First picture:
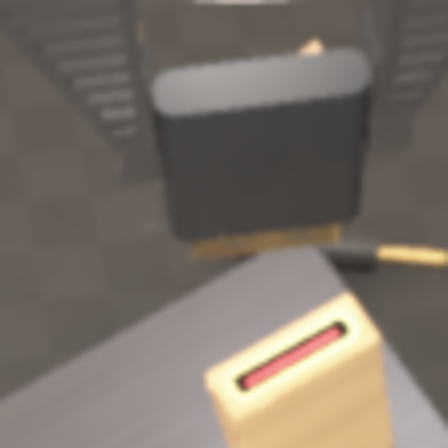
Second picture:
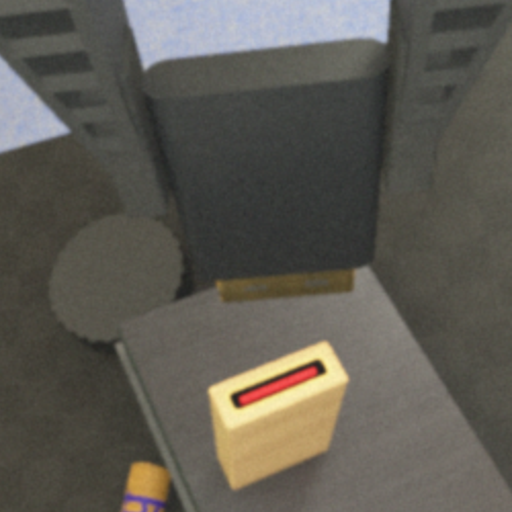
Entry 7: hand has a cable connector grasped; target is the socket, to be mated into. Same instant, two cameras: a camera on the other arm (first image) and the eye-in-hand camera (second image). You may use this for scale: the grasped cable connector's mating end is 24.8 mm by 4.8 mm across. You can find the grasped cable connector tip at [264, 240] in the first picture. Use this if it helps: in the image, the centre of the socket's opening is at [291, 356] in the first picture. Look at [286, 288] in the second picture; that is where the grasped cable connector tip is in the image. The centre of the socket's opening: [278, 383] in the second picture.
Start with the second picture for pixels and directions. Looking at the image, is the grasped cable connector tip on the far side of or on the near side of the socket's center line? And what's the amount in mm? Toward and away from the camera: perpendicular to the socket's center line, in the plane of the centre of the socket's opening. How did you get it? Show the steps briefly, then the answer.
The second picture: tip at [286, 288], socket at [278, 383]
The first picture: tip at [264, 240], socket at [291, 356]
Let g be the gap along the axis, d the offset away from the second picture's camera, and s the offset to the right in the second picture
s ≈ 0.0 mm
In the second picture it looks 17.8 mm out along the axis: 0.46 g + 0.89 d = 17.8
In the first picture it looks 20.2 mm out along the axis: 0.52 g - 0.84 d + 0.16 s = 20.2
Solving: g = 38.8 mm, d = 0.0 mm
=> 0.0 mm

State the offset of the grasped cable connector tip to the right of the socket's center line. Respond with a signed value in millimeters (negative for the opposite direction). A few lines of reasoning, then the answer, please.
Tip at [286, 288], socket at [278, 383]
Gap along the axis ≈ 38.9 mm
Pushed straight in, it lands at [279, 384]
Its miss has a component of 0.2 px right
Scale that way ≈ 4.14 px/mm
Offset = 0.2 / 4.14 = 0.0 mm
=> 0.0

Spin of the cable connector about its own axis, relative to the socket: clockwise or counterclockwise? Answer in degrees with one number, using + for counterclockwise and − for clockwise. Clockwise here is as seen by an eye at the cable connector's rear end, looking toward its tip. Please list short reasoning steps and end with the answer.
Across its tip, its midline runs from [220, 293] to [353, 282]
Matched to the socket, that would run from [226, 314] to [346, 262]
So it's rolled about 23° clockwise
=> -23

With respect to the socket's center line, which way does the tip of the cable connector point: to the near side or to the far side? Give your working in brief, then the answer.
Tip at [286, 288]
30 mm back along its center line: [272, 155]
If it were straight, that would be at [296, 164]
The difference has a component of 8.3 px to the far side
At about 5.22 px/mm, that's 8.3 / 5.22 = 1.6 mm
Its rear end leans asin(1.6 / 30) = 3° that way, so its tip points to the near side
=> Near side

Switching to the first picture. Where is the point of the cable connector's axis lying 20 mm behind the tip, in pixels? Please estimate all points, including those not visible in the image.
[263, 173]

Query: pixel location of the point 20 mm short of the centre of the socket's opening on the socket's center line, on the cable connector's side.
[278, 300]

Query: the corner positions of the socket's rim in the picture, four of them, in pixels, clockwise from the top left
[228, 378], [341, 314], [355, 333], [241, 398]

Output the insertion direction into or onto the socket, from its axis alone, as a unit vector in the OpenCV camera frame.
[0.21, 0.41, 0.89]

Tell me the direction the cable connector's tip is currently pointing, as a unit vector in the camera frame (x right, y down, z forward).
[0.09, 0.36, 0.93]

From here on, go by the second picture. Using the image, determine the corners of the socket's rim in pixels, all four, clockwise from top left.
[227, 394], [320, 356], [329, 373], [235, 411]

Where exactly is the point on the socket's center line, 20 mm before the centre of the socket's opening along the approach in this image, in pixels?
[282, 340]

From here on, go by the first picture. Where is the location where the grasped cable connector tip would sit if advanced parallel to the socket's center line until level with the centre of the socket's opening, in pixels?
[291, 355]

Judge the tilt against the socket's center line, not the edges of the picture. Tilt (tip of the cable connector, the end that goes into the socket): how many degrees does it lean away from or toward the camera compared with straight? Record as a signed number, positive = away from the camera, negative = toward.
4°

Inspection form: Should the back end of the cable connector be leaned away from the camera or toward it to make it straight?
The back end should be leaned 4° away from the camera.
